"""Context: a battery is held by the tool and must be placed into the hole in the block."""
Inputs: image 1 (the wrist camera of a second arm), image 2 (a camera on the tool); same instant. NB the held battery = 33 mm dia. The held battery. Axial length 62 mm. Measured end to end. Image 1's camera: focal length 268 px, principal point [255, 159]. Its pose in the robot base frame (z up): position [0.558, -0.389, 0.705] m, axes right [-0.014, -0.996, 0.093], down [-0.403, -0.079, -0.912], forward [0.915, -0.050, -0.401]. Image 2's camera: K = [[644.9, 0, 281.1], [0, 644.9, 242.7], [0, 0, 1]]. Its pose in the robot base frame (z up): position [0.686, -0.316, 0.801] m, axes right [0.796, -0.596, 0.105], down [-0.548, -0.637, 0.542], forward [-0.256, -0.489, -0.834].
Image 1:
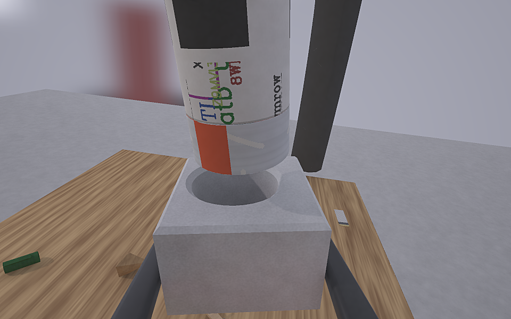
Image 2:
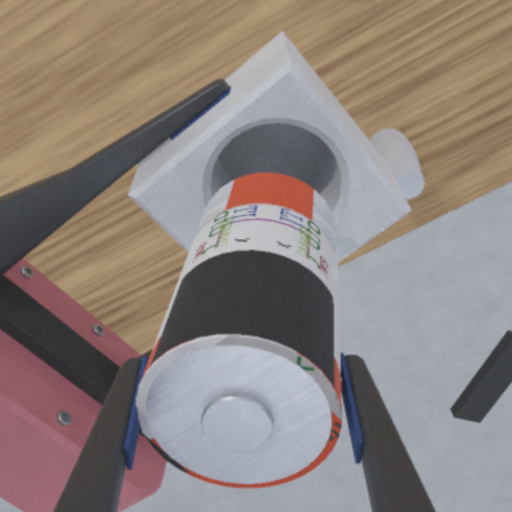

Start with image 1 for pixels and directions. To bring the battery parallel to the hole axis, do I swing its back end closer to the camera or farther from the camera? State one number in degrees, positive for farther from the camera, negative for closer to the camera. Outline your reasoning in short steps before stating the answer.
If it were straight, the battery would be seen about 68° from end-on
It's seen about 63° from end-on
Its back end leans 68 - 63 = 5° closer to the camera, so its tip points farther from the camera
Final answer: 5
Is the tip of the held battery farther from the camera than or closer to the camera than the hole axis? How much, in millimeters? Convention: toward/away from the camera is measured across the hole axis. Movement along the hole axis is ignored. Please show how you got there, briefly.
Image 1: tip at [241, 150], hole at [235, 178]
Image 2: tip at [268, 235], hole at [276, 189]
Let g be the gap along the axis, d the offset away from image 1's camera, and s the offset to the right in image 1
s ≈ 2.7 mm
In image 1 it looks 9.8 mm out along the axis: 0.88 g + 0.47 d - 0.01 s = 9.8
In image 2 it looks -3.1 mm across the axis (right is positive): 0.83 d + 0.56 s = -3.1
Solving: g = 14.1 mm, d = -5.6 mm
Final answer: 5.6 mm closer
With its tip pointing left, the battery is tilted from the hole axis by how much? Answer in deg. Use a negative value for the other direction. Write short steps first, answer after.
Tip at [241, 150]
30 mm back along its center line: [233, 60]
If it were straight, that would be at [240, 59]
The difference has a component of 7.0 px left
At about 3.32 px/mm, that's 7.0 / 3.32 = 2.1 mm
Its back end leans asin(2.1 / 30) = 4° that way, so its tip points right
Final answer: -4
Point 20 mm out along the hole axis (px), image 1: [233, 129]
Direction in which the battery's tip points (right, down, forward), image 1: [0.06, 0.87, 0.49]
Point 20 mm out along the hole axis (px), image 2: [280, 225]
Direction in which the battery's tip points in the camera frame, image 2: [0.06, -0.49, 0.87]
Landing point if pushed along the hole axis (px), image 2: [266, 209]
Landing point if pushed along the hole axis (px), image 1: [242, 185]
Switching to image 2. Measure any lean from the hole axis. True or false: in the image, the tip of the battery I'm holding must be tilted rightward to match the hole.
False
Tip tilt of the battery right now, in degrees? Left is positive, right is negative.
-7°
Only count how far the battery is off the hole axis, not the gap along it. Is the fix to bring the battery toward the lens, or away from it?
Toward the lens, 5.5 mm.
